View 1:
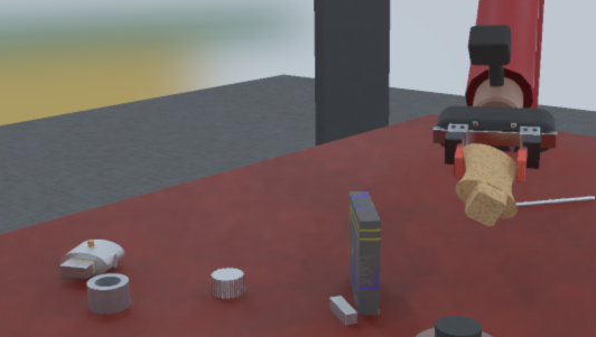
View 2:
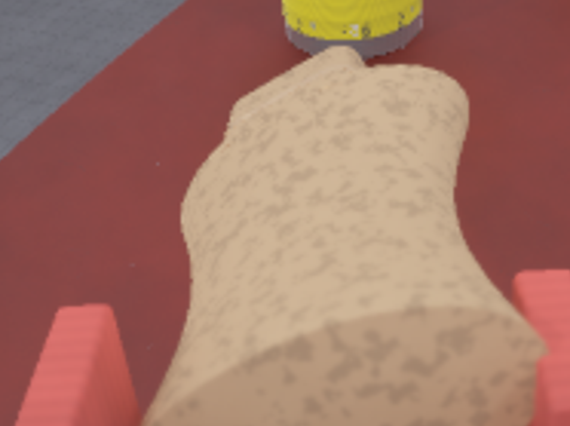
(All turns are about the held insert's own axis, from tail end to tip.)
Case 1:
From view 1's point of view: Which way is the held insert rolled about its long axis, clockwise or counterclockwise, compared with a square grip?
Clockwise
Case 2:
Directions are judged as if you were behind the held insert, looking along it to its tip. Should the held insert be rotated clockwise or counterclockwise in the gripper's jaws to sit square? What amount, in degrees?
26 degrees clockwise
